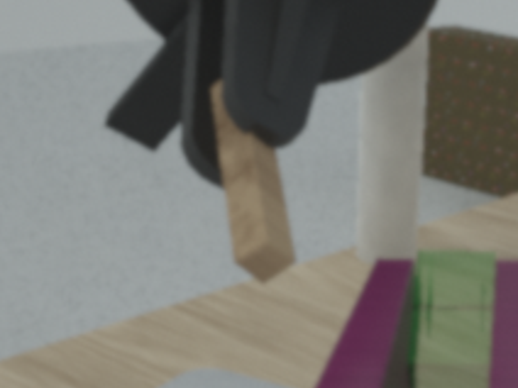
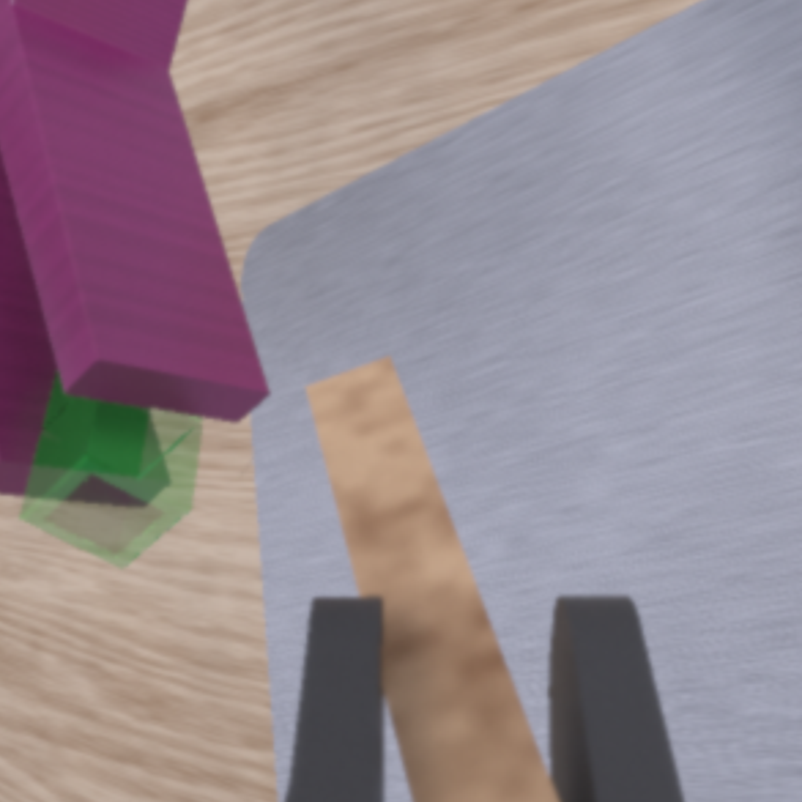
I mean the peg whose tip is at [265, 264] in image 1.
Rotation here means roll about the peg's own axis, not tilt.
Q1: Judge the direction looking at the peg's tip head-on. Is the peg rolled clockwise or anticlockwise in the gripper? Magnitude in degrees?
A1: 16.5° clockwise
